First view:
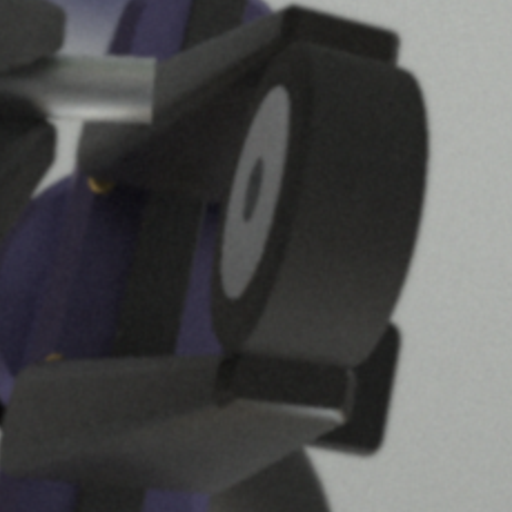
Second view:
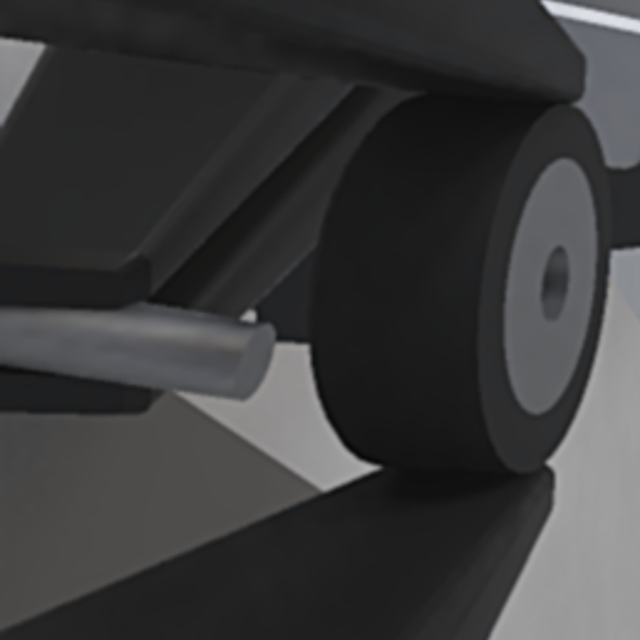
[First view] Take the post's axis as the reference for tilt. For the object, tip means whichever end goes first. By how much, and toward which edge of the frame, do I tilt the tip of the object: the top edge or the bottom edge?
10° toward the bottom edge
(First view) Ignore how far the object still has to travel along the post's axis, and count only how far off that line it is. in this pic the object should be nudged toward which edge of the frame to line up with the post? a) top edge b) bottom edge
a
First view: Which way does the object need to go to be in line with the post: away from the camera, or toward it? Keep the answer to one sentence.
It needs to go away from the camera.
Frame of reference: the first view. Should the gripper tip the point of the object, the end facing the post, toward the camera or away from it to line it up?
Away from it
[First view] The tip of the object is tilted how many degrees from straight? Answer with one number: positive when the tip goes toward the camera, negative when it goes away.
+7°
